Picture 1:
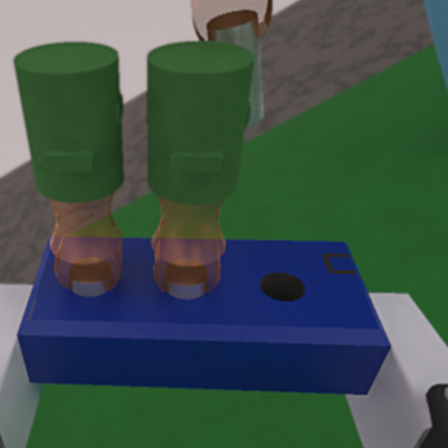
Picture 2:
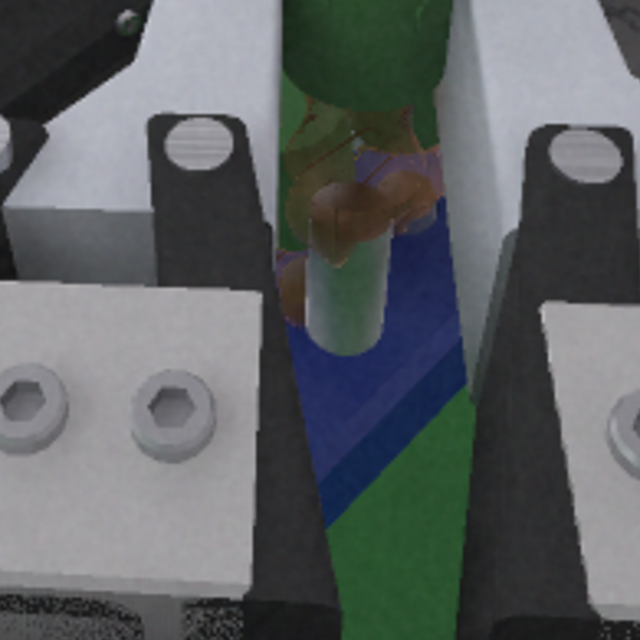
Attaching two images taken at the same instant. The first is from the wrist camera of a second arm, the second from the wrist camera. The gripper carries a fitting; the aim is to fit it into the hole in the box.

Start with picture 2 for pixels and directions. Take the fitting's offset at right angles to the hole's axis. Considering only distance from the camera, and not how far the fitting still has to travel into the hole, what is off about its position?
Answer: It is too close to the camera
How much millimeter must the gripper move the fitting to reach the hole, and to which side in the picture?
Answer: 17 mm to the left
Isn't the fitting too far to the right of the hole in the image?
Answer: Yes
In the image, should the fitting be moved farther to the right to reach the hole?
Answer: No
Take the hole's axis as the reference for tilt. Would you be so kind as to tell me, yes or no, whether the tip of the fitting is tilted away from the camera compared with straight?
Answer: No
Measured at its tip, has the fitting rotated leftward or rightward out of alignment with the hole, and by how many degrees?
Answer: Leftward, 9°
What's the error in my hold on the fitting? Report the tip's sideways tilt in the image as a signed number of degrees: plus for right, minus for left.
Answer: -9°
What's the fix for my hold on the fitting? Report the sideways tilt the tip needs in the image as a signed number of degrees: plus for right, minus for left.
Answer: 9°
